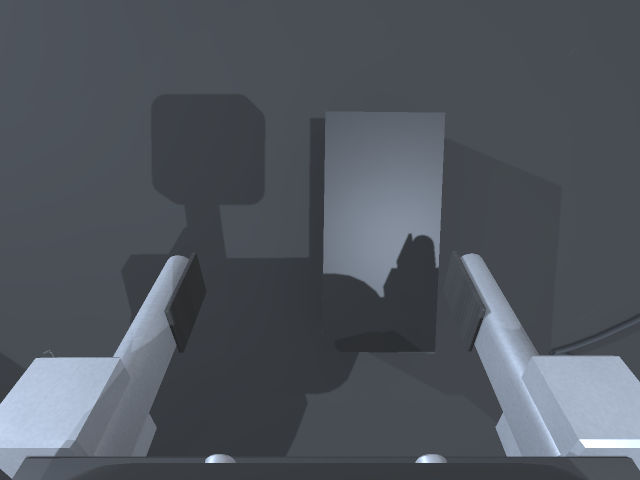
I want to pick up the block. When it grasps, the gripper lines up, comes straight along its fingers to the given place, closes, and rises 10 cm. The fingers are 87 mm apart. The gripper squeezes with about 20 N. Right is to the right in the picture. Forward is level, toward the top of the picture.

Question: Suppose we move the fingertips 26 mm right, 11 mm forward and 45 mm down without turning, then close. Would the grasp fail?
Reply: No
